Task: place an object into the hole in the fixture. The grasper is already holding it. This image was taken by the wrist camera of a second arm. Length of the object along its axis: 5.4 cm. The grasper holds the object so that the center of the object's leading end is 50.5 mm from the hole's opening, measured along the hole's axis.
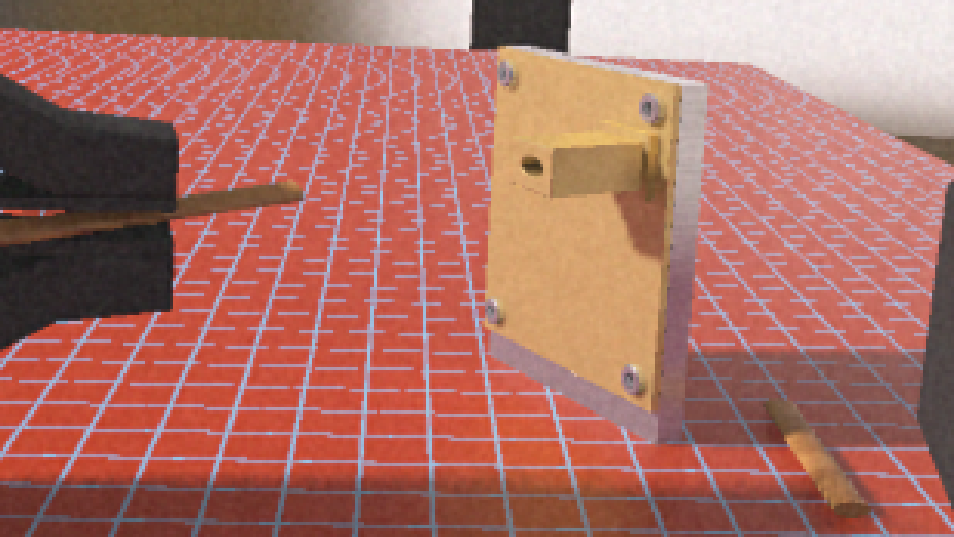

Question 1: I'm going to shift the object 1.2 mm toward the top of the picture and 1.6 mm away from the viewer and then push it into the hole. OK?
No. That move goes the wrong way. Tilt the object's rear end 3 degrees toward the top of the picture, pivoting on its tip. Roll it 6 degrees anticlockwise, as seen from its rear end. Move the object 1.2 mm toward the top of the picture and 1.6 mm toward the viewer. Then guide it straight in.
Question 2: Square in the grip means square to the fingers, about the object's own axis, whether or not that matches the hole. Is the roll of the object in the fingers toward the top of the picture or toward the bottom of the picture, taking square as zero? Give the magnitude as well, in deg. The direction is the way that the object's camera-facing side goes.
Can't tell exactly from this view: probably between 3 degrees up and 33 degrees down. A closer look or another angle would help.
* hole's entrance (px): (531, 166)
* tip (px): (295, 191)
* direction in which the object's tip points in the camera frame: [0.84, -0.10, 0.54]
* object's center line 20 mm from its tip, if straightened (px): (189, 199)
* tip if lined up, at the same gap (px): (299, 184)
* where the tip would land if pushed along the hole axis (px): (527, 173)
